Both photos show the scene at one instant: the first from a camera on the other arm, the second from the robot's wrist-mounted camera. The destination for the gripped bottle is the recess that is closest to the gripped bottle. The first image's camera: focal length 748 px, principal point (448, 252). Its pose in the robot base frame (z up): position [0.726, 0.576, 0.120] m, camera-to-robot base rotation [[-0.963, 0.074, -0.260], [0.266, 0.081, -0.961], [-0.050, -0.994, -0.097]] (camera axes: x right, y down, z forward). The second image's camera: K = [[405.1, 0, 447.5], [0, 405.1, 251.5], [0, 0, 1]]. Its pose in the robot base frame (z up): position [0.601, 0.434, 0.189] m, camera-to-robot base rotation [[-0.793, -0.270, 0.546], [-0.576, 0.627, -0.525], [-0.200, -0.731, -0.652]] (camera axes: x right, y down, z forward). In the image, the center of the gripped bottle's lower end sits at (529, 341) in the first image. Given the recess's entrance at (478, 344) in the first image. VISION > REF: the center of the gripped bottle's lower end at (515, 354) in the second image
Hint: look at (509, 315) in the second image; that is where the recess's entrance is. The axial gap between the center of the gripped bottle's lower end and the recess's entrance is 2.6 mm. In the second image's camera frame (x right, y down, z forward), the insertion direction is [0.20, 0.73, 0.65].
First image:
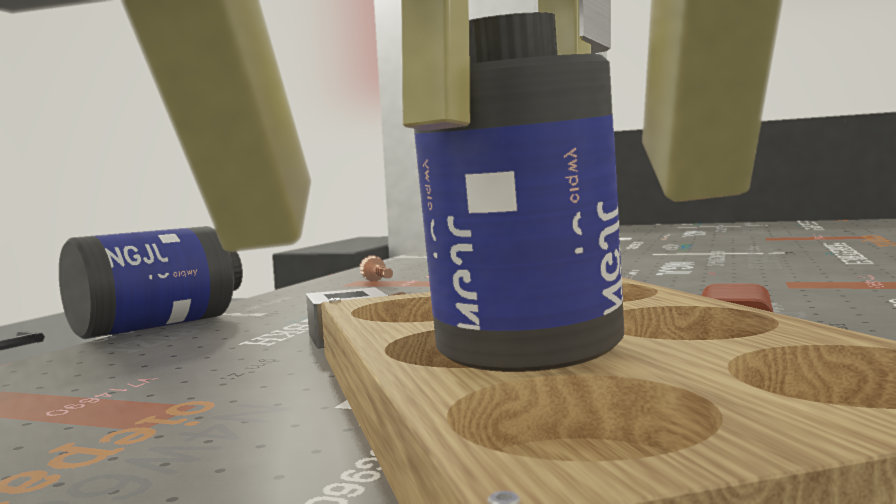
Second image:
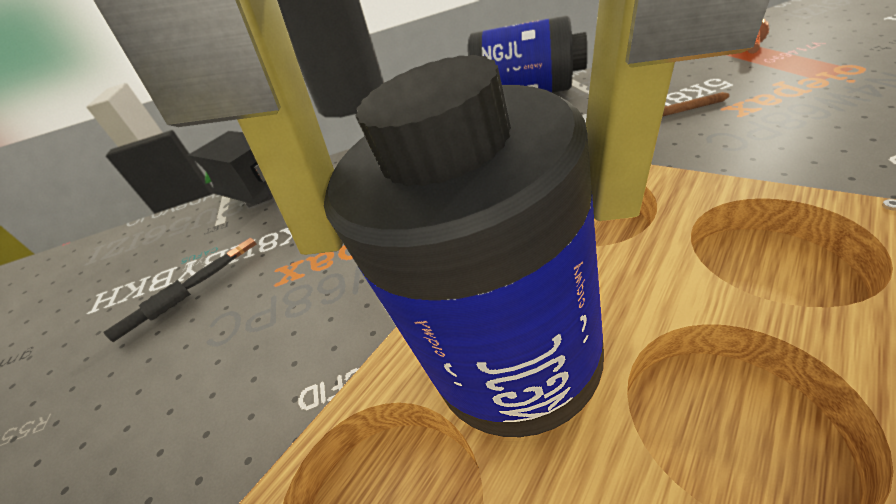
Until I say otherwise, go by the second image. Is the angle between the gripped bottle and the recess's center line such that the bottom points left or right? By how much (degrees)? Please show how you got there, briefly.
Bottom at (515, 354)
50 mm back along its center line: (479, 248)
If it were straight, that would be at (497, 242)
The difference has a component of 18.8 px left
At about 3.99 px/mm, that's 18.8 / 3.99 = 4.7 mm
Its upper end leans asin(4.7 / 50) = 5° that way, so its bottom points right
=> 5° right

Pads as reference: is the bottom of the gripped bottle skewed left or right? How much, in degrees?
10° right

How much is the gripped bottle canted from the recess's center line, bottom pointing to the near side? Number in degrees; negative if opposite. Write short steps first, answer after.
Bottom at (515, 354)
50 mm back along its center line: (479, 248)
If it were straight, that would be at (497, 242)
The difference has a component of 2.1 px to the near side
At about 2.61 px/mm, that's 2.1 / 2.61 = 0.8 mm
Its upper end leans asin(0.8 / 50) = 1° that way, so its bottom points to the far side
=> -1

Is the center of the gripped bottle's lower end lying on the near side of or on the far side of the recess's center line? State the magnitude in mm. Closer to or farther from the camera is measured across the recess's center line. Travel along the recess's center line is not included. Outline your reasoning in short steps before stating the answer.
The second image: bottom at (515, 354), recess at (509, 315)
The first image: bottom at (529, 341), recess at (478, 344)
Let g be the gap along the axis, d the offset away from the second image's camera, and s the offset to the right in the second image
s ≈ -0.2 mm
In the second image it looks -13.0 mm out along the axis: 0.63 g + 0.78 d = -13.0
In the first image it looks 0.1 mm out along the axis: 0.98 g + 0.13 d + 0.18 s = 0.1
Solving: g = 2.6 mm, d = -18.8 mm
=> 18.8 mm to the near side
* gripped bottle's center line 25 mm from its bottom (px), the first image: (522, 259)
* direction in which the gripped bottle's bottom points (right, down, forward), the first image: [0.09, 0.98, 0.18]
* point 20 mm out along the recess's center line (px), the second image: (503, 278)
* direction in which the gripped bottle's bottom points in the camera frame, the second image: [0.29, 0.70, 0.65]
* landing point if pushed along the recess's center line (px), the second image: (516, 359)
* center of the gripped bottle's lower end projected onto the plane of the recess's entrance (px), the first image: (529, 350)
